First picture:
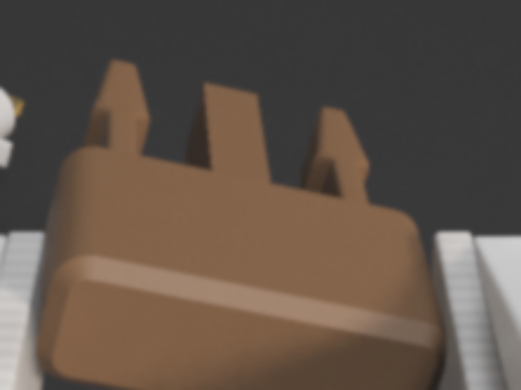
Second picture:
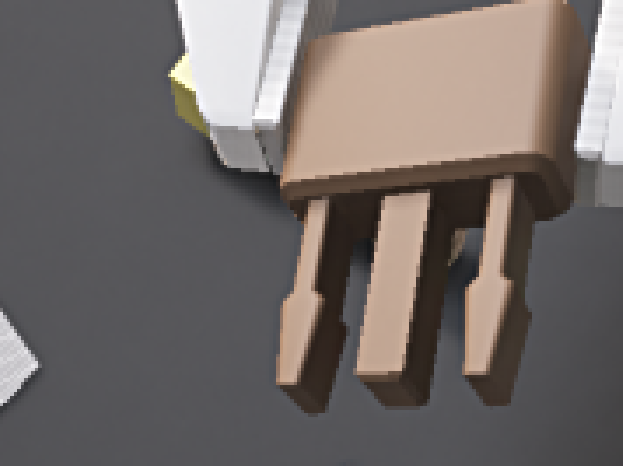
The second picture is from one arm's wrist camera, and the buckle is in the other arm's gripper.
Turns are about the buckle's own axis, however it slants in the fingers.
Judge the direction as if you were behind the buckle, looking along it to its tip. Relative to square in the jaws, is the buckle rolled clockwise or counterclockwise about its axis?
Clockwise
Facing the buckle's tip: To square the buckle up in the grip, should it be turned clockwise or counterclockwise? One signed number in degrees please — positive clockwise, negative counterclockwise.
15.0
